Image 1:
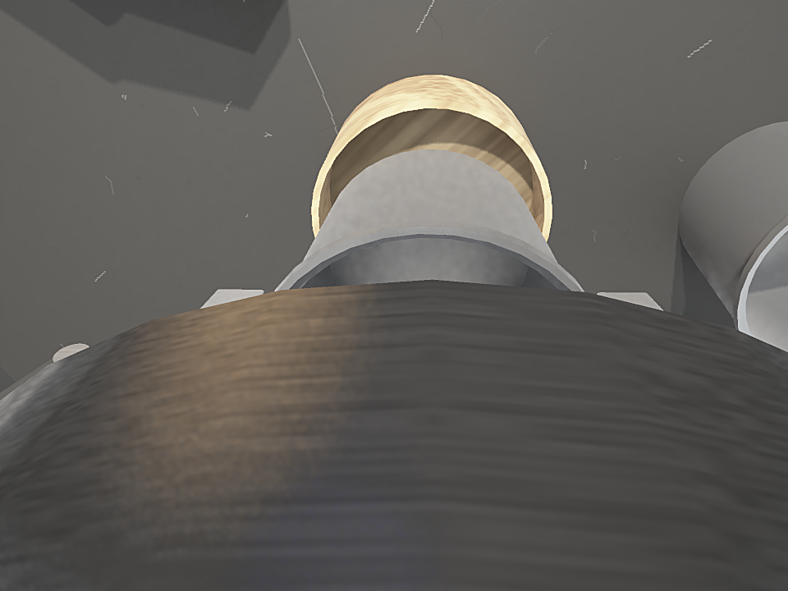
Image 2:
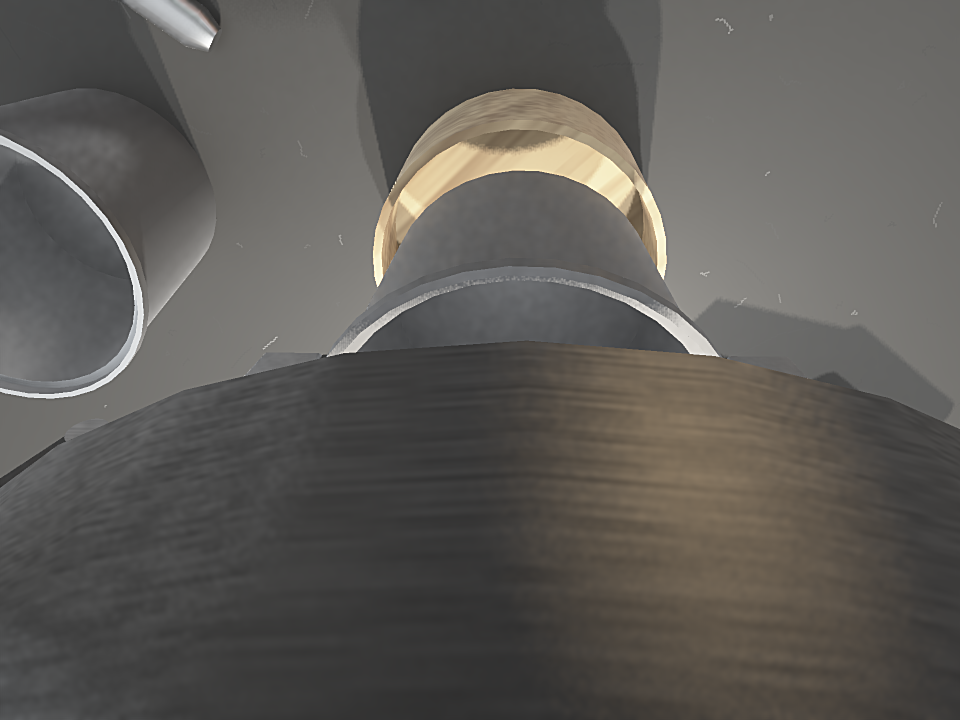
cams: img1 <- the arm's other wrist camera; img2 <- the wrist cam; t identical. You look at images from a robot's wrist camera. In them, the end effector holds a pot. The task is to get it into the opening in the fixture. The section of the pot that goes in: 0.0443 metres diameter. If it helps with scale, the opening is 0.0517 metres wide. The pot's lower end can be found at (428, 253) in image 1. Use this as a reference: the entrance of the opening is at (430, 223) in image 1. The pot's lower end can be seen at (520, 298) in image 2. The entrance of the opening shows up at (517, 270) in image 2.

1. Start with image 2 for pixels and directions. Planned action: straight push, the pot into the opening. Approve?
Yes. It's lined up and straight, so slide it straight in.
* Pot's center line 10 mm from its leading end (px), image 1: (428, 276)
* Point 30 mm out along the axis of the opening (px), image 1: (430, 292)
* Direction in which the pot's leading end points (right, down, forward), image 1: [0.06, -0.53, 0.85]
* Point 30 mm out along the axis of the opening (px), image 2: (517, 354)
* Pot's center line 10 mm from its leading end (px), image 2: (520, 327)
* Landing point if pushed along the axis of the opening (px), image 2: (520, 266)
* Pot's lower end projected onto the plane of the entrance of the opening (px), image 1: (428, 226)
